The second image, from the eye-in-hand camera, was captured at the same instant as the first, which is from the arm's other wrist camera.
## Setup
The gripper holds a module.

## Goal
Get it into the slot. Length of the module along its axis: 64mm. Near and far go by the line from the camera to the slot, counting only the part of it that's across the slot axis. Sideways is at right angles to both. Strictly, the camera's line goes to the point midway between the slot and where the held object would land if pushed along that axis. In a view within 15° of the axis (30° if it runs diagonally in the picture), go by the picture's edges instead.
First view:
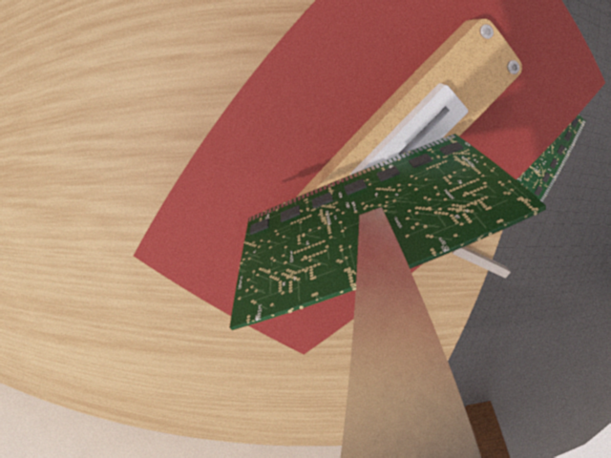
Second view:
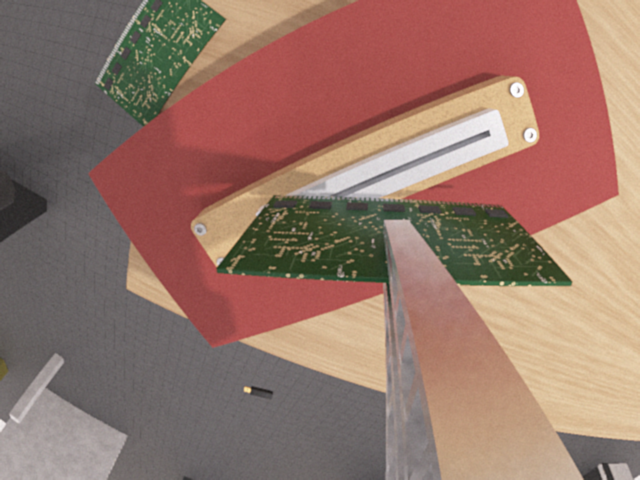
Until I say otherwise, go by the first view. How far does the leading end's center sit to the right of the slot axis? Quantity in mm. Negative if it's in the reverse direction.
-4.5
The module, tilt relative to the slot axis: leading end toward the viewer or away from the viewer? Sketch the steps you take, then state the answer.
If it were straight, the module would be seen about 23° from end-on
It's seen about 26° from end-on
Its rear end leans 26 - 23 = 3° away from the viewer, so its leading end points toward the viewer
=> toward
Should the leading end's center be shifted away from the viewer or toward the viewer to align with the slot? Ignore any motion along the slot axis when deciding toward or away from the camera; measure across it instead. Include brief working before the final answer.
The first view: leading end at [351, 175], slot at [367, 188]
The second view: leading end at [390, 200], slot at [380, 177]
Let g be the gap along the axis, d the offset away from the first view's camera, and s the offset to the right in the first view
s ≈ -4.5 mm
In the first view it looks -7.4 mm out along the axis: 0.44 g + 0.9 d + 0.03 s = -7.4
In the second view it looks 10.2 mm out along the axis: 0.3 g - 0.9 d - 0.3 s = 10.2
Solving: g = 2.1 mm, d = -9.1 mm
=> away
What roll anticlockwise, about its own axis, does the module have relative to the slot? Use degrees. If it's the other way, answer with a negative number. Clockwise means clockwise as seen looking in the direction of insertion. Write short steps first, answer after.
Across its leading end, its midline runs from [254, 216] to [450, 136]
Matched to the slot, that would run from [283, 246] to [428, 96]
So it's rolled about 26° clockwise
=> -26
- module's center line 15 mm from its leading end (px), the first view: [358, 191]
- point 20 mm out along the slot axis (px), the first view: [375, 209]
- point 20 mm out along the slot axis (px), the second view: [385, 193]
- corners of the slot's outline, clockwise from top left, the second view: [276, 219], [486, 130], [488, 137], [280, 224]
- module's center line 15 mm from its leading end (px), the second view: [392, 212]
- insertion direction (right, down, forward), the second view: [0.09, -0.46, 0.88]
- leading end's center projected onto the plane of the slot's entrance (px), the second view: [389, 198]
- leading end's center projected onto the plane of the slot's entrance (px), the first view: [351, 174]
